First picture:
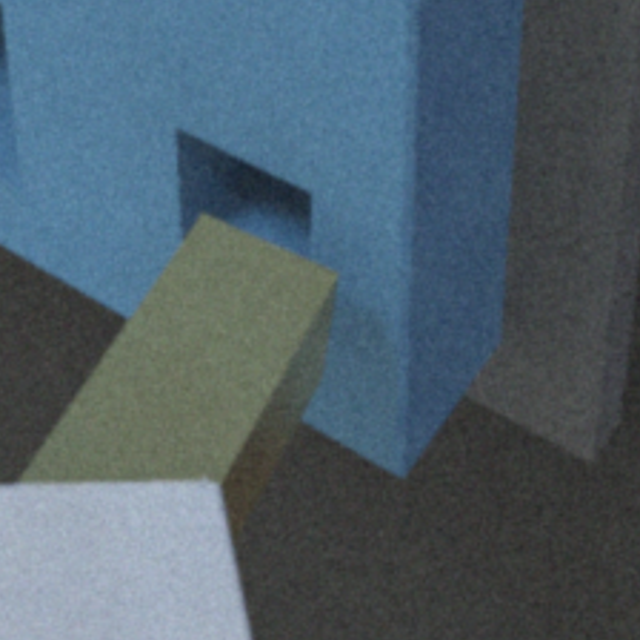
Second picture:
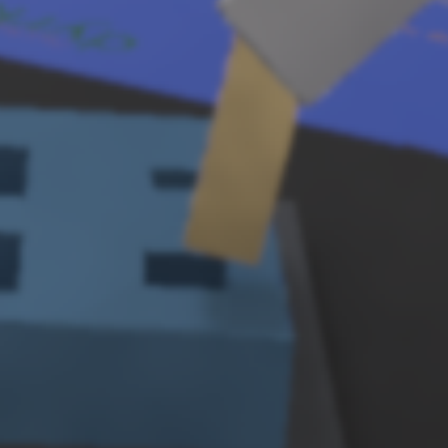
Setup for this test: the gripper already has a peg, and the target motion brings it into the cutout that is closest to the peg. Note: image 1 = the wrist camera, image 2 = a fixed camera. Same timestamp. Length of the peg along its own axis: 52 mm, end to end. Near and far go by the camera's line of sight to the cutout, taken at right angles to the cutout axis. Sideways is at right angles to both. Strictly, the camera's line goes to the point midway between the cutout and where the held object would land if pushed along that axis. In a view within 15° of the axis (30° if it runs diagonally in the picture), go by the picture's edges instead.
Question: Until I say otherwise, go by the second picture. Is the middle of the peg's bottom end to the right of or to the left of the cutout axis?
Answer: Right

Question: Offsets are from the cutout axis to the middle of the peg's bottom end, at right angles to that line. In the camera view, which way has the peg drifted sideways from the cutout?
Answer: To the right

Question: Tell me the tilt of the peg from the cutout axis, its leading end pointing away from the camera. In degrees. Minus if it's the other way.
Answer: -5

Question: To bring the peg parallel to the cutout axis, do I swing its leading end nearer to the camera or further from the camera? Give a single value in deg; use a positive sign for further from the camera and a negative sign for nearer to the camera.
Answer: 5

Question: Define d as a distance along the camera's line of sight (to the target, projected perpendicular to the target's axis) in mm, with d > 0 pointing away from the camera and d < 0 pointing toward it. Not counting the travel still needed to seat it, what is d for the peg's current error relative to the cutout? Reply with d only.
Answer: -0.9

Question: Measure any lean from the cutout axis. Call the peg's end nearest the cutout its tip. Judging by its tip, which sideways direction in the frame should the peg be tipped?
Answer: Right

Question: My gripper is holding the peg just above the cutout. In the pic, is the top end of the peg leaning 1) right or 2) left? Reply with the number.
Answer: 1
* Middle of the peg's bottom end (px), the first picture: (262, 296)
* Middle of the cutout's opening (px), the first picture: (243, 218)
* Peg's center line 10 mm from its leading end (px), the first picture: (202, 395)
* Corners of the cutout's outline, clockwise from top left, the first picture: (175, 126), (311, 192), (311, 311), (181, 241)
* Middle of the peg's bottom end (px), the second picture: (221, 244)
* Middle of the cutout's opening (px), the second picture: (186, 270)
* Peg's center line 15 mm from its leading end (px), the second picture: (249, 135)
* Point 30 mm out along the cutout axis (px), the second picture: (204, 51)
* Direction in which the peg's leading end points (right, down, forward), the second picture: [-0.24, 0.97, 0.05]
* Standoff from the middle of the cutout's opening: 0.43 cm
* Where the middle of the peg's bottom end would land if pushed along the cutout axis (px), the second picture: (219, 275)
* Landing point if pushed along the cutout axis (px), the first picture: (295, 258)

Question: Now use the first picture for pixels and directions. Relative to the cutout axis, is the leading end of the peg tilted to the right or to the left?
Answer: Left

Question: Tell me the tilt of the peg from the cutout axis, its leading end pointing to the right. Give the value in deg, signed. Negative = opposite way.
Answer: -7
